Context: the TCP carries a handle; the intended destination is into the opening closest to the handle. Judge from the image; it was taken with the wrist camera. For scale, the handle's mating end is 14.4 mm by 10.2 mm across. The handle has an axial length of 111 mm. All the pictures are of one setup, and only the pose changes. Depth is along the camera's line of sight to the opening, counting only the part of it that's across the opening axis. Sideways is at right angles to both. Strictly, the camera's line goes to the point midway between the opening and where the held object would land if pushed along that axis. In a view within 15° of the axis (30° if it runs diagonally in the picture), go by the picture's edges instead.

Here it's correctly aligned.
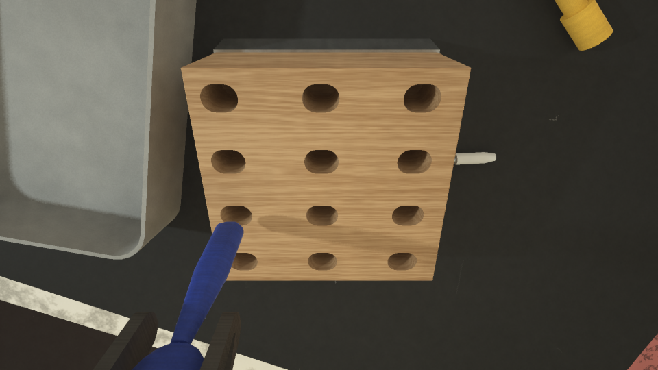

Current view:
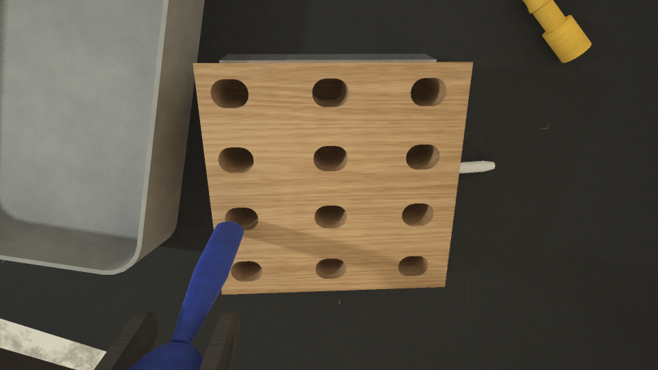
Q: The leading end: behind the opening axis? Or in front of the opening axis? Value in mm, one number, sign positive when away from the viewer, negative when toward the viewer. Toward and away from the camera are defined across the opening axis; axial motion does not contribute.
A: 5
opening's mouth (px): [241, 219]

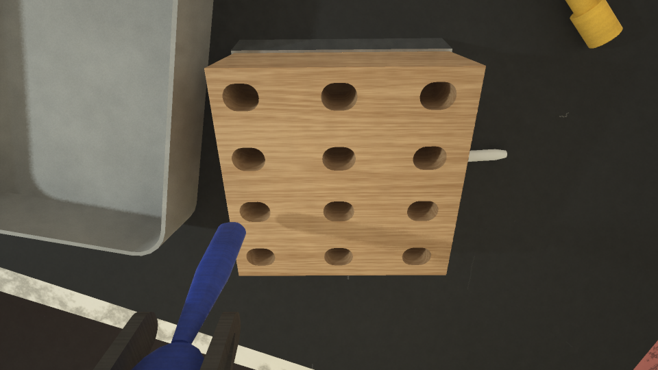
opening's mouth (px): [255, 212]
